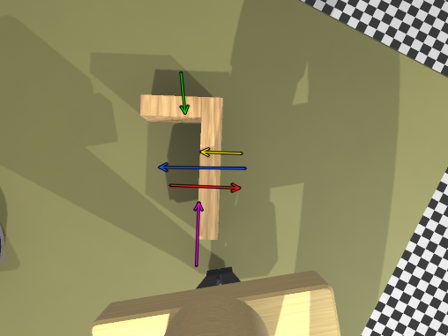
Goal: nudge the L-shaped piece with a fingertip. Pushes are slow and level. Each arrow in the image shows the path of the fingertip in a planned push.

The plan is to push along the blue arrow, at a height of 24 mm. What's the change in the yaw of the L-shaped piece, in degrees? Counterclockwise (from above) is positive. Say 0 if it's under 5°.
-50
